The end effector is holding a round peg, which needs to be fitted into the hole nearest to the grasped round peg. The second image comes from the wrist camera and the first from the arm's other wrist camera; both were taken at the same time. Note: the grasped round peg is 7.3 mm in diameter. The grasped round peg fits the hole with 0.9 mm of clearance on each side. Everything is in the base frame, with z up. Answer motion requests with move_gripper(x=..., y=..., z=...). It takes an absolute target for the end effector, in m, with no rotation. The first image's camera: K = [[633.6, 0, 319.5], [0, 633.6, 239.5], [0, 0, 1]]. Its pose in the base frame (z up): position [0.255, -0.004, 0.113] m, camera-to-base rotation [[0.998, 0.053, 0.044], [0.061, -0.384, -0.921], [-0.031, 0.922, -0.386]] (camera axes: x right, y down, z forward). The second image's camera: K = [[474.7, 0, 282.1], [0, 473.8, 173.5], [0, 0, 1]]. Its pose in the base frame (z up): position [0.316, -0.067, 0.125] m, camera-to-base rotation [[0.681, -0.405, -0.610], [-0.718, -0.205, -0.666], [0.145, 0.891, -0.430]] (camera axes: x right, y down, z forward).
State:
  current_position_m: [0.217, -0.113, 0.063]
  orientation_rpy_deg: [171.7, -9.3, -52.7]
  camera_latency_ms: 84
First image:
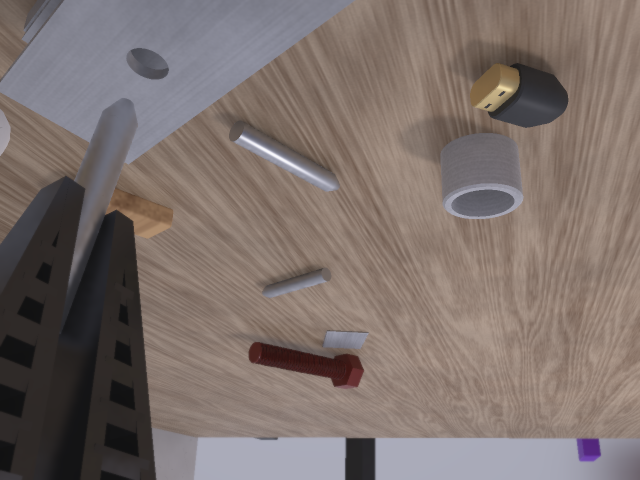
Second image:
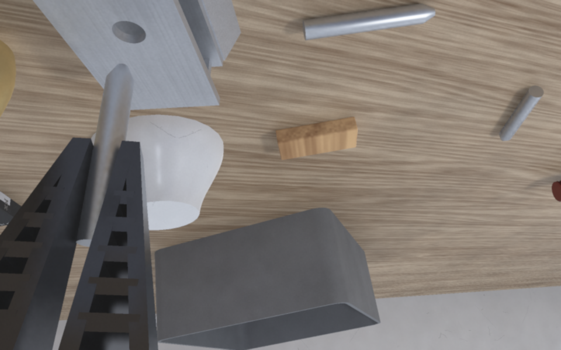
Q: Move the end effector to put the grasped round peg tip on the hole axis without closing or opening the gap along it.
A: move_gripper(x=0.218, y=-0.112, z=0.063)
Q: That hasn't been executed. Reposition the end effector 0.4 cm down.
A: move_gripper(x=0.217, y=-0.113, z=0.059)
